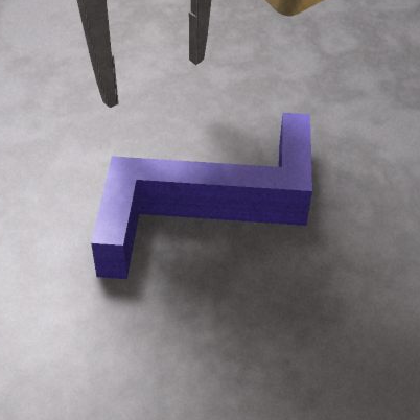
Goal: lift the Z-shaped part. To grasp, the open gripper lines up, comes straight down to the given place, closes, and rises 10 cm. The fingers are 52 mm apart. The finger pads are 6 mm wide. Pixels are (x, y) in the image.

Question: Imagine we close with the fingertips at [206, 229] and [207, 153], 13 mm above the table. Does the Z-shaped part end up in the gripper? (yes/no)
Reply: yes
